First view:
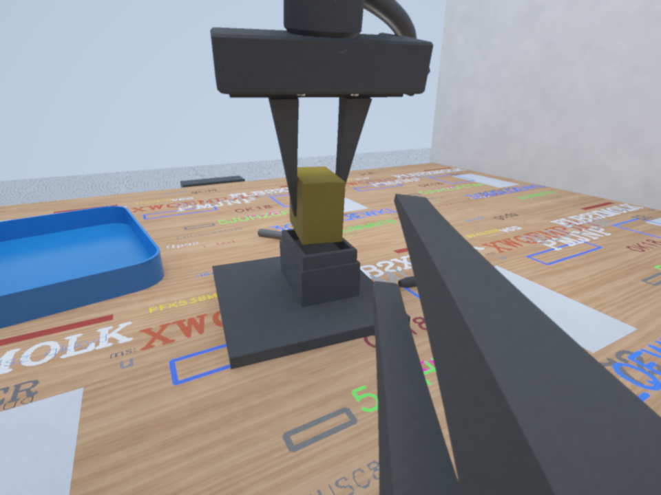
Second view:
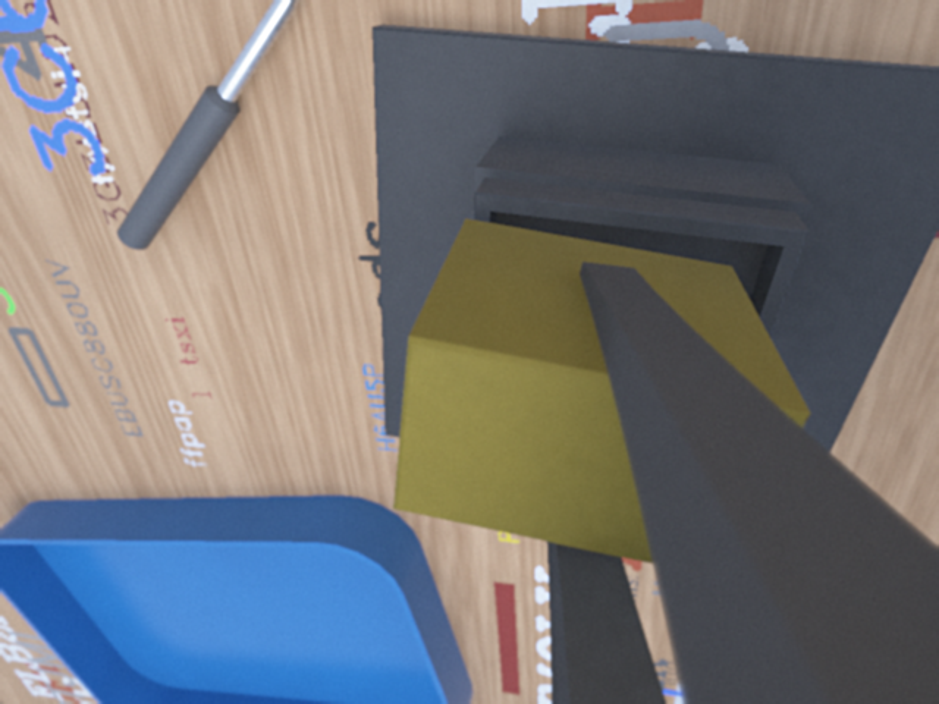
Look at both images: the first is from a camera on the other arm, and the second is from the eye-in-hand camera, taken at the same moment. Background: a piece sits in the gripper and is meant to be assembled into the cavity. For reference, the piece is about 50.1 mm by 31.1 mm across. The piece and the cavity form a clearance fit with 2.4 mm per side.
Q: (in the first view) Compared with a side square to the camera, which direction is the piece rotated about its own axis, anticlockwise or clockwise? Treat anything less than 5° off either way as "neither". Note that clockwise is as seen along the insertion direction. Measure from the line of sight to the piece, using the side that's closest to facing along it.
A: anticlockwise
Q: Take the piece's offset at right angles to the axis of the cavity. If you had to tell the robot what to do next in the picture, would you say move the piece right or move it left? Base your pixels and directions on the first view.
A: I'd say move it right.
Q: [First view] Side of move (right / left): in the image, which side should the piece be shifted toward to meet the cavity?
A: Right
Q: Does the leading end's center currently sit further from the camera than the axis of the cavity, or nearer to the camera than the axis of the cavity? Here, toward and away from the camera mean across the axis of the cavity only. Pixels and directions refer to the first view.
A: further
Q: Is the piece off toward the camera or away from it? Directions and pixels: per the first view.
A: away
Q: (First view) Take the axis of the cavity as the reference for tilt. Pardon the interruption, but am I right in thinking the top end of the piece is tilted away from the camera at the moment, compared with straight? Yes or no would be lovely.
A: No
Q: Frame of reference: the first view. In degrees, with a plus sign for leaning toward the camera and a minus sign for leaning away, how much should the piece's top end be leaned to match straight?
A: -3°
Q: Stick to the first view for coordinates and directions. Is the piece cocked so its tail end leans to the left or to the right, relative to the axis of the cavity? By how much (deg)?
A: 2° right
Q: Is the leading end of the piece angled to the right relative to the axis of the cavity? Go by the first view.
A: no
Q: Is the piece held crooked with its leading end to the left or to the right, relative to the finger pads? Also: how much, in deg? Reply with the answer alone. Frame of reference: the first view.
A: 1° left
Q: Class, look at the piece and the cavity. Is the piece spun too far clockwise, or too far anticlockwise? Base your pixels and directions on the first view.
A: clockwise
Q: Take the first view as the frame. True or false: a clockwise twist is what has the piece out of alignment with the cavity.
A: True
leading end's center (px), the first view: (314, 231)
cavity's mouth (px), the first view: (316, 238)
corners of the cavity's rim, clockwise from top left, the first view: (286, 230), (326, 225), (351, 248), (305, 255)
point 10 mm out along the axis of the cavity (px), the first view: (316, 227)
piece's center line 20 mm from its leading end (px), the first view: (314, 207)
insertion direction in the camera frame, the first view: [0.00, 0.93, 0.37]
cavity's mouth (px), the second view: (615, 311)
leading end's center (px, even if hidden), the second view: (578, 313)
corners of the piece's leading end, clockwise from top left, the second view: (469, 221), (725, 267), (676, 395), (451, 351)
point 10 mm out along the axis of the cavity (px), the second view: (614, 335)
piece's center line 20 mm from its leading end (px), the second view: (578, 365)
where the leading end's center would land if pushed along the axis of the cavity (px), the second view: (579, 303)
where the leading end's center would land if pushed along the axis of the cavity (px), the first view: (314, 235)
